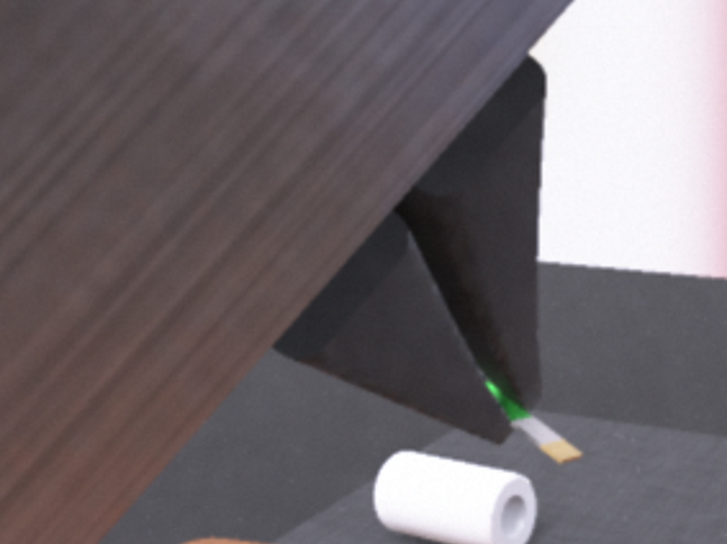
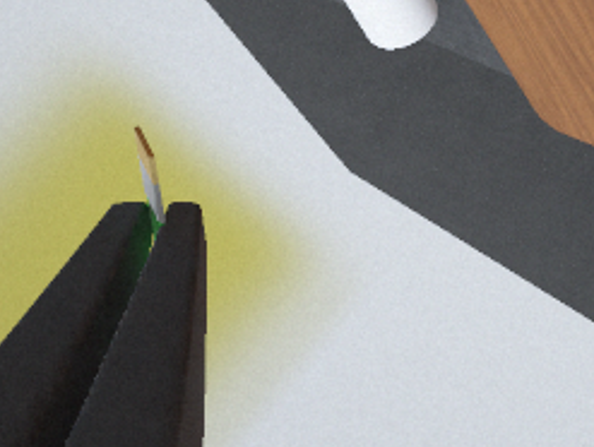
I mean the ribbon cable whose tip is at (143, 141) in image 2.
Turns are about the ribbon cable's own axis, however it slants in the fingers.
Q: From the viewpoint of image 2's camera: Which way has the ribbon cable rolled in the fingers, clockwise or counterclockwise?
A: Counterclockwise
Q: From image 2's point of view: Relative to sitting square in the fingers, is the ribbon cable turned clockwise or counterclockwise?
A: Counterclockwise
